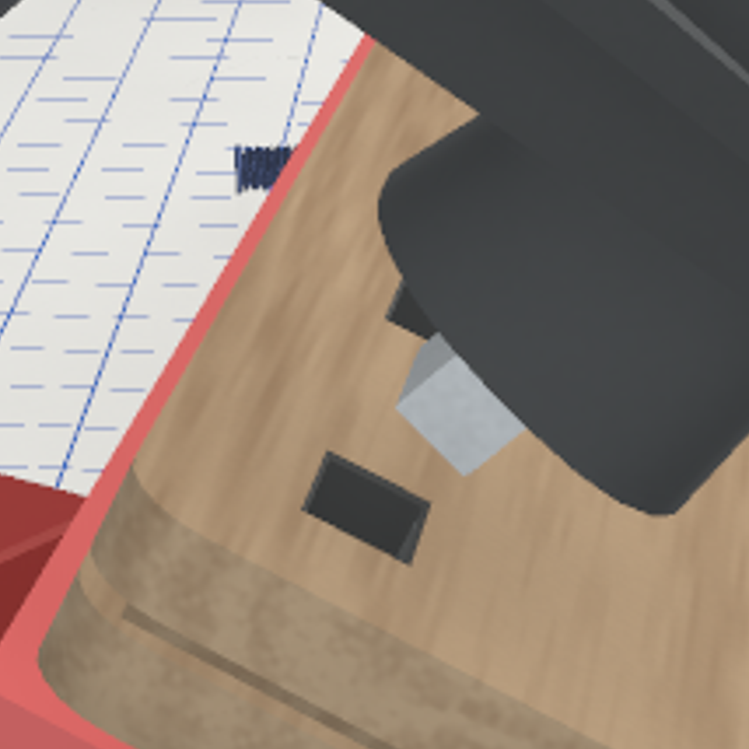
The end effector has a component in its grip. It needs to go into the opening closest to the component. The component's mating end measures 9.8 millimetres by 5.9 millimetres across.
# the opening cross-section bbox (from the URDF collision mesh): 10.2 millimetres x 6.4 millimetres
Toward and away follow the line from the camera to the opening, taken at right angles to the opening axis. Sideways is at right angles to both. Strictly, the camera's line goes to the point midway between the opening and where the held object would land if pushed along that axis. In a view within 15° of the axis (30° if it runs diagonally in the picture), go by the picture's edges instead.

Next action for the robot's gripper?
Tilt the component's tail end 20° to the left, pivoting on its tip. Shift the component 1.1 mm to the left and 1.5 mm nearer to the camera. Then push it straight in.

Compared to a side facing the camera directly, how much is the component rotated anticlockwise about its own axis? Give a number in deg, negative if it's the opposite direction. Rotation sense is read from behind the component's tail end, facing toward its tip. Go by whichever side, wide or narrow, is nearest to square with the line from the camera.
11

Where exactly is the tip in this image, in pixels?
(438, 414)

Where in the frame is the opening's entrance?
(367, 506)

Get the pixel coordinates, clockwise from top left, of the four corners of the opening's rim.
(331, 454), (425, 502), (405, 561), (307, 510)

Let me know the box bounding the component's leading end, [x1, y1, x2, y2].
[395, 354, 481, 475]

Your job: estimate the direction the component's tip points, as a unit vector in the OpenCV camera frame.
[-0.62, 0.65, 0.44]

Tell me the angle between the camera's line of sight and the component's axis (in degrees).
70

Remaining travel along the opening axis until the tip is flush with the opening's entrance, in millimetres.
6.9 mm

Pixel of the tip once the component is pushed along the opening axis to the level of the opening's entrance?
(388, 507)

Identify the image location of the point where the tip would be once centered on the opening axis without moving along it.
(417, 412)
